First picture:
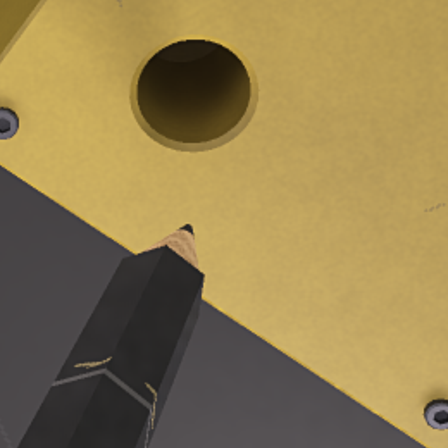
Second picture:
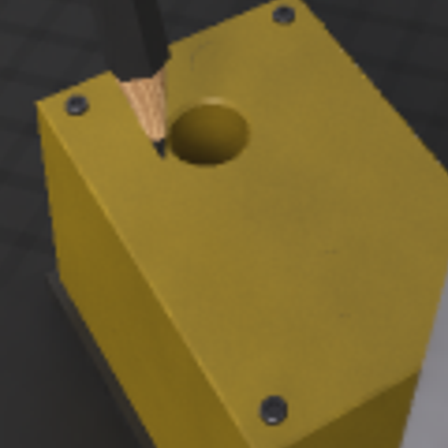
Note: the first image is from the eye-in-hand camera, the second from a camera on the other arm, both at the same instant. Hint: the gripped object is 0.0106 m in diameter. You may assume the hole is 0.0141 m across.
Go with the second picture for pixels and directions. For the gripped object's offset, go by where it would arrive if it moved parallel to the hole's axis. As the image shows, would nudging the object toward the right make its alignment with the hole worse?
No
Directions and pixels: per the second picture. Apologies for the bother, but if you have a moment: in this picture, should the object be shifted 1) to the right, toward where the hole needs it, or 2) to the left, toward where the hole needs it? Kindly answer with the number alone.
1
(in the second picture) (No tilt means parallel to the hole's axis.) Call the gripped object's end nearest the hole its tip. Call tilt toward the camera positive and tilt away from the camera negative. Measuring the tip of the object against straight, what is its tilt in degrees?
+9°
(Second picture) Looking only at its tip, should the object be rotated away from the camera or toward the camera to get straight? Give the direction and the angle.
Away from the camera, 9°
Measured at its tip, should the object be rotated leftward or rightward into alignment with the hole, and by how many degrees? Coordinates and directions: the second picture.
Leftward, 8°
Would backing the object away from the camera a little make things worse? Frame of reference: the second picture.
No
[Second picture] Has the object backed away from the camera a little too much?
No
